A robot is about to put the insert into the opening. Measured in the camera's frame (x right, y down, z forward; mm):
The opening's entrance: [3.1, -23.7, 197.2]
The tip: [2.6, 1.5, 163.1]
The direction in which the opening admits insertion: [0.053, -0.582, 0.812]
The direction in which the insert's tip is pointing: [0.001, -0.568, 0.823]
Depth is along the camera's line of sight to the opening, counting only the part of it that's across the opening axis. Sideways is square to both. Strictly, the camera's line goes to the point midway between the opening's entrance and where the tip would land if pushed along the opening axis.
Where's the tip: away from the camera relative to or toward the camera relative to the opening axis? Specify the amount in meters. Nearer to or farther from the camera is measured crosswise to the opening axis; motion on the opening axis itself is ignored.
away, 0.0005 m
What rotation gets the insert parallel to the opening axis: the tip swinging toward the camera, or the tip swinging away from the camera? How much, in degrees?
toward, 1°
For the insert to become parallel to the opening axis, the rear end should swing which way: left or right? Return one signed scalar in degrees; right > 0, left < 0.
-3
